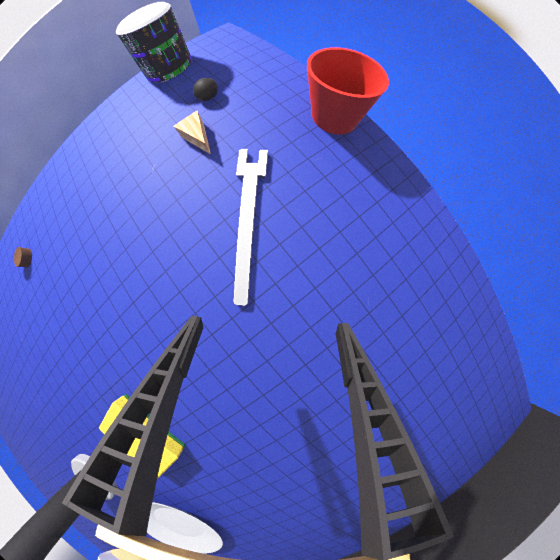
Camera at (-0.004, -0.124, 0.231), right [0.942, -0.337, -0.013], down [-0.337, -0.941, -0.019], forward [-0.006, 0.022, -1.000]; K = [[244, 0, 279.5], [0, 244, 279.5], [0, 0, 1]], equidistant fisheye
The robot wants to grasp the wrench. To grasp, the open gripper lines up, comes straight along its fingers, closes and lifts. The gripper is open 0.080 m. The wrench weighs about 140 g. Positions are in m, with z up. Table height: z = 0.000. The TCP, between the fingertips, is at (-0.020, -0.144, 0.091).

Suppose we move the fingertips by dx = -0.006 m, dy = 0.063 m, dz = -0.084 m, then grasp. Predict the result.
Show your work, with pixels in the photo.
Open fingertips: (204, 248) and (288, 250)
Their height above the table: 0.007 m
Way in: clear.
The fingers overlap it by 0.004 m from their tips.
Width at the pads: 0.012 m
Once gripped, the pads press on it head-on.
Weight: about 140 g
Center of mass: (247, 215)
The pads can hold that.
Answer: It's held firmly, and lifts cleanly.

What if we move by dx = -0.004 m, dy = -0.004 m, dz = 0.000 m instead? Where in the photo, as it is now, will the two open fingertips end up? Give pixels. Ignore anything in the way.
(199, 329) and (332, 336)

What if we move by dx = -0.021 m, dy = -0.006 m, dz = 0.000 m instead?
(177, 340) and (307, 349)

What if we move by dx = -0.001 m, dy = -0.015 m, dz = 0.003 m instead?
(208, 346) and (343, 353)

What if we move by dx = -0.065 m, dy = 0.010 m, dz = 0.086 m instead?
(16, 363) and (163, 421)

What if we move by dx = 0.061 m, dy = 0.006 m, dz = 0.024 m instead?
(297, 277) and (439, 283)

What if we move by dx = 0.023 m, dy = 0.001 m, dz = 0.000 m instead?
(236, 308) and (370, 313)

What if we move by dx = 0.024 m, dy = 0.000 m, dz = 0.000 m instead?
(238, 309) and (372, 314)

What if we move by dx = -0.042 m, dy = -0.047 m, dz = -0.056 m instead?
(200, 376) and (291, 384)
